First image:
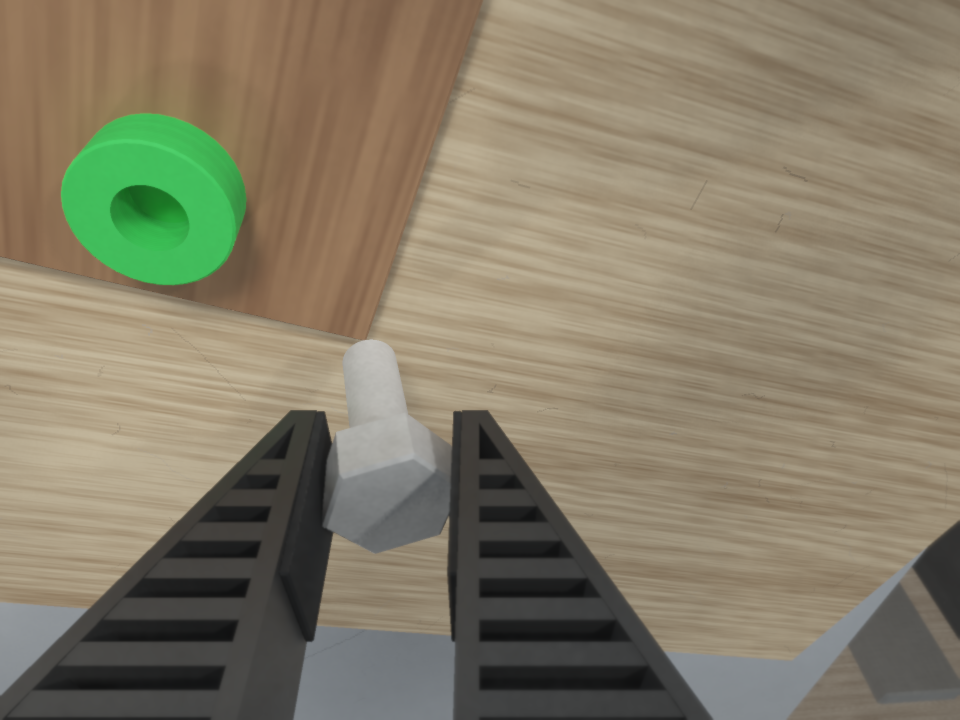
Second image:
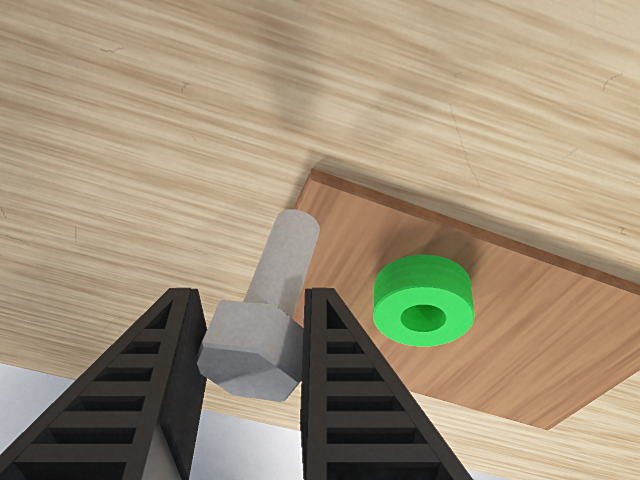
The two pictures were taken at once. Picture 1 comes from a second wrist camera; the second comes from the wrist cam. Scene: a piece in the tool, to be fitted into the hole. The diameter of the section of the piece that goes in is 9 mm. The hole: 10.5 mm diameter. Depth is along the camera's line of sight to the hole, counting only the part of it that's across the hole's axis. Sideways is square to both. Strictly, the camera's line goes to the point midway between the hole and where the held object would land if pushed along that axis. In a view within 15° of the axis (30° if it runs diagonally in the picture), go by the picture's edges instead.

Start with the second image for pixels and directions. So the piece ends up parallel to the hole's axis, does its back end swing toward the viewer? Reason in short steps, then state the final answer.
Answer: Leading end at (297, 225)
30 mm back along its center line: (250, 358)
If it were straight, that would be at (274, 354)
The difference has a component of 7.2 px away from the viewer
At about 3.52 px/mm, that's 7.2 / 3.52 = 2.0 mm
Its back end leans asin(2.0 / 30) = 4° that way, so its leading end points toward the viewer
Answer: Yes

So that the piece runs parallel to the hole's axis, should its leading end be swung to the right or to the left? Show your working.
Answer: Leading end at (297, 225)
30 mm back along its center line: (250, 358)
If it were straight, that would be at (274, 354)
The difference has a component of 25.1 px to the left
At about 6.12 px/mm, that's 25.1 / 6.12 = 4.1 mm
Its back end leans asin(4.1 / 30) = 8° that way, so its leading end points to the right
Answer: Left

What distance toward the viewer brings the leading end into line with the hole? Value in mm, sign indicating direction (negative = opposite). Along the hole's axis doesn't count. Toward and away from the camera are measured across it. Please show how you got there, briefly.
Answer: The second image: leading end at (297, 225), hole at (423, 318)
The first image: leading end at (369, 361), hole at (150, 219)
Let g be the gap along the axis, d the offset away from the second image's camera, and s the offset to the right in the second image
s ≈ -27.6 mm
In the second image it looks -18.5 mm out along the axis: 0.79 g + 0.6 d + 0.08 s = -18.5
In the first image it looks 3.8 mm out along the axis: 0.56 g - 0.63 d + 0.53 s = 3.8
Solving: g = 1.0 mm, d = -28.4 mm
Answer: -28.4
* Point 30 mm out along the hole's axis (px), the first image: (73, 355)
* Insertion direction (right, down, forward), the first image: [-0.09, -0.65, 0.76]
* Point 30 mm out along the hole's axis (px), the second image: (427, 443)
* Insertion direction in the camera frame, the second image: [0.09, -0.71, 0.70]
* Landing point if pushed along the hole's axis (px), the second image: (298, 222)
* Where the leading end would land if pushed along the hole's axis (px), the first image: (369, 358)
